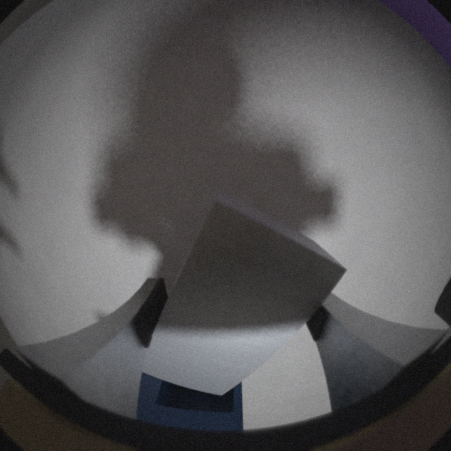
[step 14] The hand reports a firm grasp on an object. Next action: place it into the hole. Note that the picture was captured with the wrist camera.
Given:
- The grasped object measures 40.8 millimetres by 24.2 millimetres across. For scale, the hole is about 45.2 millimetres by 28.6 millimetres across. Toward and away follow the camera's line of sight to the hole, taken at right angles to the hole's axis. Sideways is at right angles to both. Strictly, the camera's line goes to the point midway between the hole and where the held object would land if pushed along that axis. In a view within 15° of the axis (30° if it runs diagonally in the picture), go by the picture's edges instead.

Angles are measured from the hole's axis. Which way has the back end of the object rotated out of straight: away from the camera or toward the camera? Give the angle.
Toward the camera, 14°

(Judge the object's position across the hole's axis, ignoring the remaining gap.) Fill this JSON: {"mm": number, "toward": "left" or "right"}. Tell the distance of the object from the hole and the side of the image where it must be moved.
{"mm": 1, "toward": "right"}

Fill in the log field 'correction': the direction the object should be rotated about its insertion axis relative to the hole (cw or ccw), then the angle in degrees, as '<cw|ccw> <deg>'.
cw 2

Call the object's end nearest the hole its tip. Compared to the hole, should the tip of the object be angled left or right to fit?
Right.

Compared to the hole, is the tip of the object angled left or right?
Left.

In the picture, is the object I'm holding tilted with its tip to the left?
Yes
